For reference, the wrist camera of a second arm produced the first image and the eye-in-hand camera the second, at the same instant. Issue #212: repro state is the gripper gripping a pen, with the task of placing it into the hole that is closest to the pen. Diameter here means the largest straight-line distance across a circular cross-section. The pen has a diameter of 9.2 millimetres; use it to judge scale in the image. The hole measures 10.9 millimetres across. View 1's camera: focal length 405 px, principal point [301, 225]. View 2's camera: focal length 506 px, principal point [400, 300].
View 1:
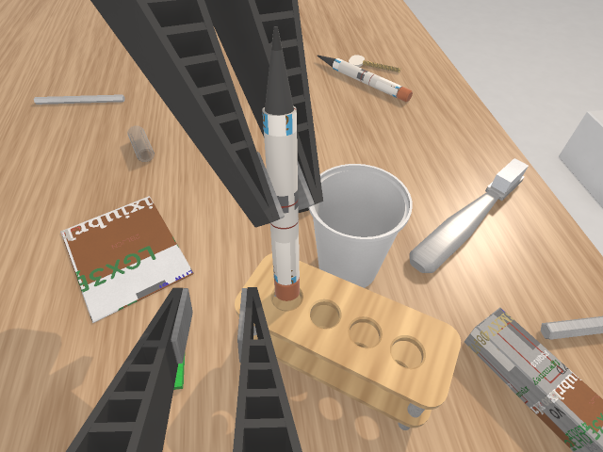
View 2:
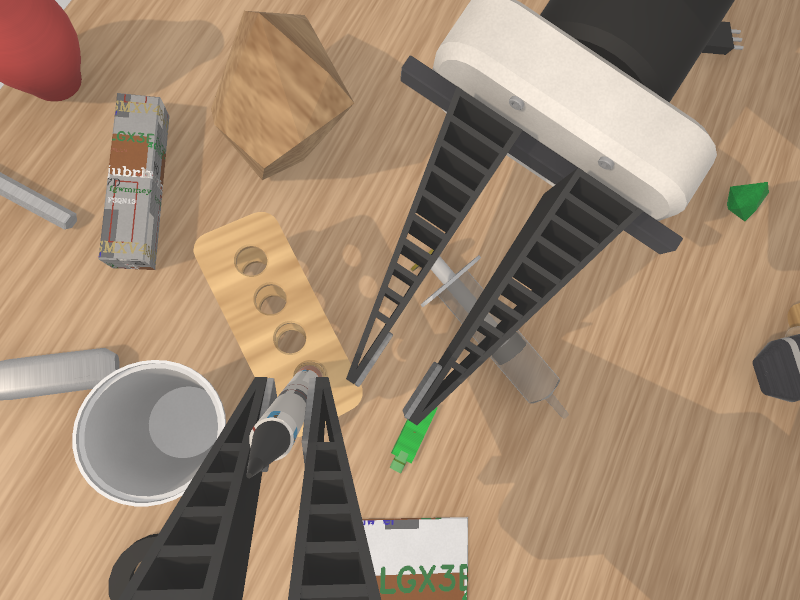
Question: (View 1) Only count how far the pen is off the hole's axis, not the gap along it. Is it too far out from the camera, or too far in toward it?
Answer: Too far out from the camera, 0.6 mm.
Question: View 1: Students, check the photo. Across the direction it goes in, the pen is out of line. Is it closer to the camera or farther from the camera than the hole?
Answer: Farther
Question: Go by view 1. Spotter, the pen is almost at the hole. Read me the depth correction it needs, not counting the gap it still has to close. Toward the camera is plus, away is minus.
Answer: +0.6 mm
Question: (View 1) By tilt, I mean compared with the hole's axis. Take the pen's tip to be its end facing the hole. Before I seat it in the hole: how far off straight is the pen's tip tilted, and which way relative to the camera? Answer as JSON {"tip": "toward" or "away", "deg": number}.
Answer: {"tip": "toward", "deg": 13}
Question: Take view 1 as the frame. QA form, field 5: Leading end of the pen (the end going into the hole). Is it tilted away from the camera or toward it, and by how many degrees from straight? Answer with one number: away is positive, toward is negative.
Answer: -13°
